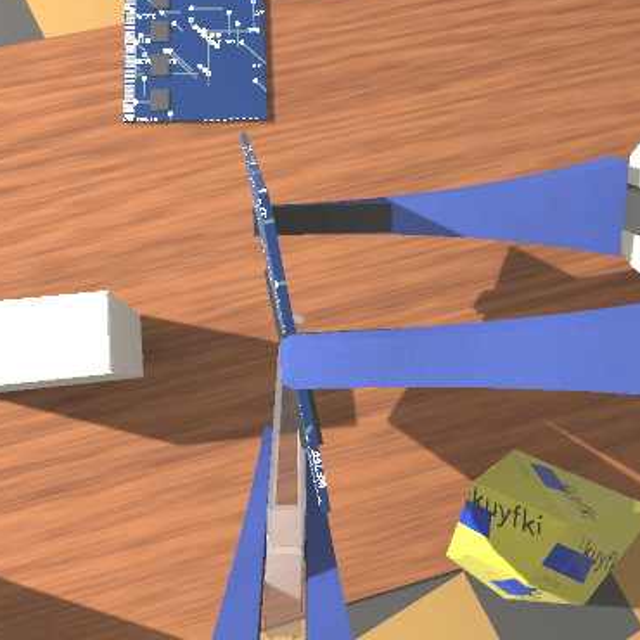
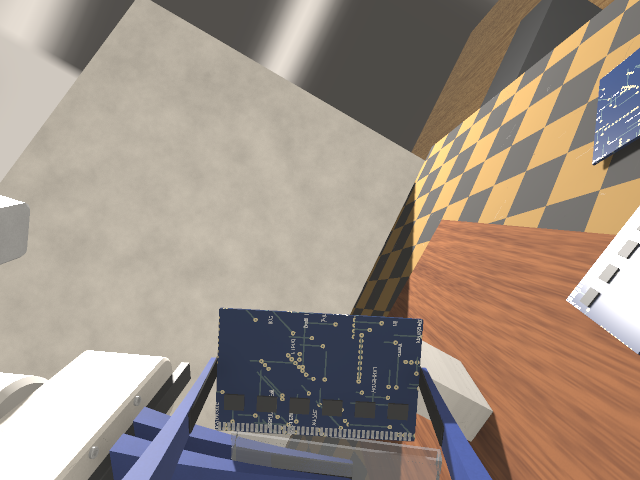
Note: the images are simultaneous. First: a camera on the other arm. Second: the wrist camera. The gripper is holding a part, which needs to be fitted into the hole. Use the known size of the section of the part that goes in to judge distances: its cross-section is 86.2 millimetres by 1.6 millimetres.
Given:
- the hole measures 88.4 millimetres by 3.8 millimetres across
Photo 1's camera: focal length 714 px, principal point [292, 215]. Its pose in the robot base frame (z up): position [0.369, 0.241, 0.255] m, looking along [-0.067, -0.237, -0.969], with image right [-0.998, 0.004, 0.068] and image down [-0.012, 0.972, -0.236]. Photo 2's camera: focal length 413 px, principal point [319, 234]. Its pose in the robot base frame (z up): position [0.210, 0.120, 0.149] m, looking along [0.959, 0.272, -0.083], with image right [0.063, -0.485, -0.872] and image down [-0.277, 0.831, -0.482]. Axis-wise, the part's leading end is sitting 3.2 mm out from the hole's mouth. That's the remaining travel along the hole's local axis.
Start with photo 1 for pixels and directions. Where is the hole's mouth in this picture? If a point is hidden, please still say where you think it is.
[290, 386]

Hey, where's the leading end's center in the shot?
[297, 391]

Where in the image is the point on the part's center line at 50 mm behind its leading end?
[253, 171]

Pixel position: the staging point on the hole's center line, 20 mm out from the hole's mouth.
[292, 305]

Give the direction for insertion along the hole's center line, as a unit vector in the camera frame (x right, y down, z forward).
[-0.03, 0.97, 0.23]

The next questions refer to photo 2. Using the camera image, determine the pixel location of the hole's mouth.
[334, 440]

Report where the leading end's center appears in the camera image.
[314, 435]

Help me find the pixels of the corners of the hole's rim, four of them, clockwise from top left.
[237, 424], [437, 451], [438, 458], [234, 430]

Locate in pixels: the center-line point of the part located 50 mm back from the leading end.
[320, 321]

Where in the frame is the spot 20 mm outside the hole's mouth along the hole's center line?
[336, 402]

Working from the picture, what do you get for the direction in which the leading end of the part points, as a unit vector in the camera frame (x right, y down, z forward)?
[-0.05, 1.00, 0.07]

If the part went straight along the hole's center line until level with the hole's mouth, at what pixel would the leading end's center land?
[314, 441]

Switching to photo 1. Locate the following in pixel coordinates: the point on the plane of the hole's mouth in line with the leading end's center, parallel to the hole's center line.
[297, 404]

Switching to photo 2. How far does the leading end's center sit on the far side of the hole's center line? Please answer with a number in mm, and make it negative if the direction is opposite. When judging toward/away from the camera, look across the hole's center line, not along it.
-1

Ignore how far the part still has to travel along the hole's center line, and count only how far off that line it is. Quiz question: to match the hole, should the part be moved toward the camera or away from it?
Away from it

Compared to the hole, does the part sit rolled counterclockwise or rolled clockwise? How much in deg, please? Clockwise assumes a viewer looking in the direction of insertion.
Counterclockwise, 7 degrees

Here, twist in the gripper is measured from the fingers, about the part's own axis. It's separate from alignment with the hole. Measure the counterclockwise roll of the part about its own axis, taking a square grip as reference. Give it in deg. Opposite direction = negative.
0

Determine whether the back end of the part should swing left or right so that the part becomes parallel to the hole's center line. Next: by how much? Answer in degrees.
0 degrees

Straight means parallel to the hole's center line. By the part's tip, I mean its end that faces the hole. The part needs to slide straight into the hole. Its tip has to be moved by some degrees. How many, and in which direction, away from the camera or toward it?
12 degrees, away from the camera.

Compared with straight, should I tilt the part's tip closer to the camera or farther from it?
Farther from the camera.

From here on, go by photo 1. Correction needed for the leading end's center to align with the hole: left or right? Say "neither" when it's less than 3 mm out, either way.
neither

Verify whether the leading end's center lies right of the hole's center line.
Yes
